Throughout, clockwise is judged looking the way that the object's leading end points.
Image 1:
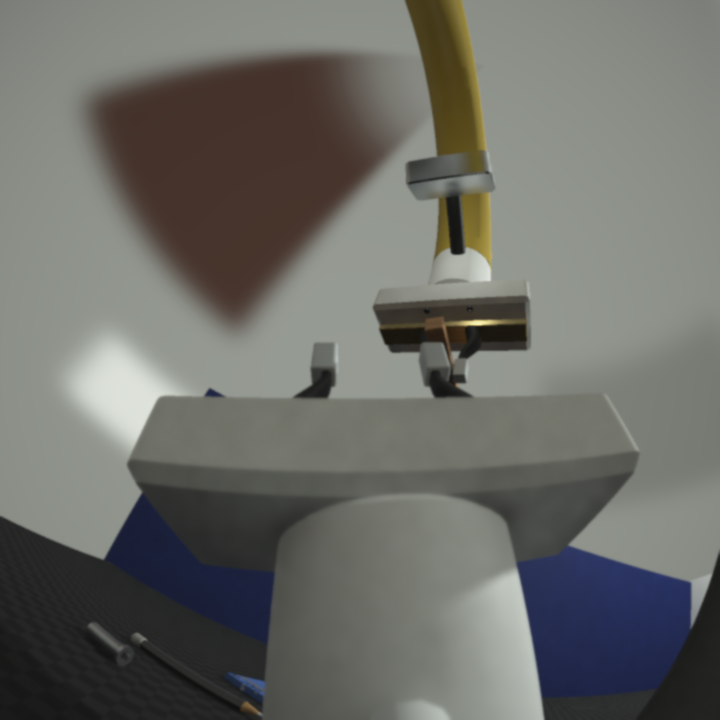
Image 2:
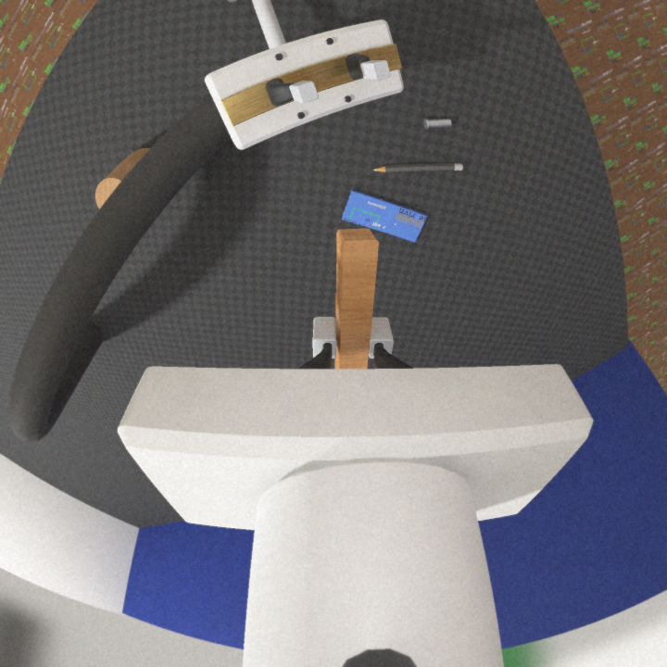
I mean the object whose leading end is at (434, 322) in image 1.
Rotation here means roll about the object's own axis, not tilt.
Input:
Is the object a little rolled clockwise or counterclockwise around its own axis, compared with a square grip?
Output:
clockwise
